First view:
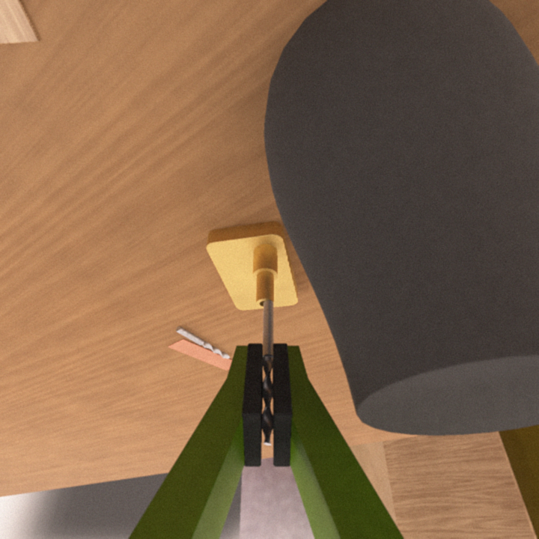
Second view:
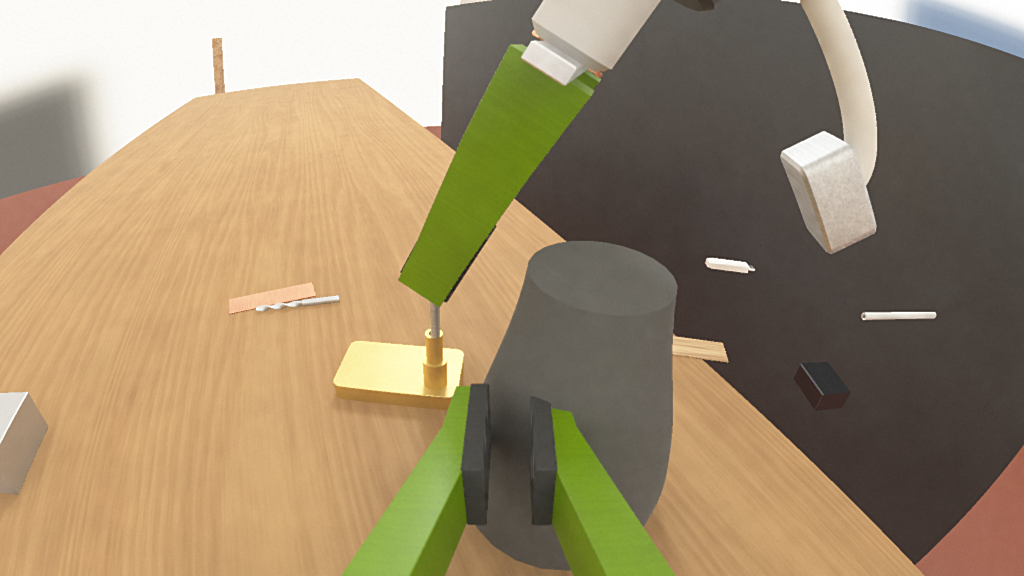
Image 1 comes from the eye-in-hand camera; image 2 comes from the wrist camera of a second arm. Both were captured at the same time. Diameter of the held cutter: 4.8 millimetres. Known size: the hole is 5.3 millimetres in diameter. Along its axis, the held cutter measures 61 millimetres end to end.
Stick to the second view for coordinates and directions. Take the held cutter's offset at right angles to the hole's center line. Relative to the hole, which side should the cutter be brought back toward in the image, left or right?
Left
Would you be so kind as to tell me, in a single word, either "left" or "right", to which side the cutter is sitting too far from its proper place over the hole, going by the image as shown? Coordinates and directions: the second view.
right
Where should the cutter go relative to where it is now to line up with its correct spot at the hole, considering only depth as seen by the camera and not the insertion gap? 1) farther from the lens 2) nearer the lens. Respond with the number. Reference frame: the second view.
1
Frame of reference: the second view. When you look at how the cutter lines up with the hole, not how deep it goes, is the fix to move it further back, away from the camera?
Yes
